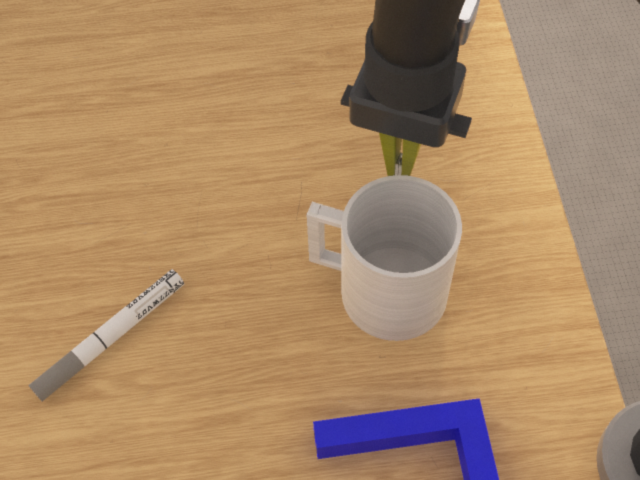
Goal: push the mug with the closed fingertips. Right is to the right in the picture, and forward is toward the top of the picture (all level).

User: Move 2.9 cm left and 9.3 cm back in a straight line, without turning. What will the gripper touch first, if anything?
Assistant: The mug
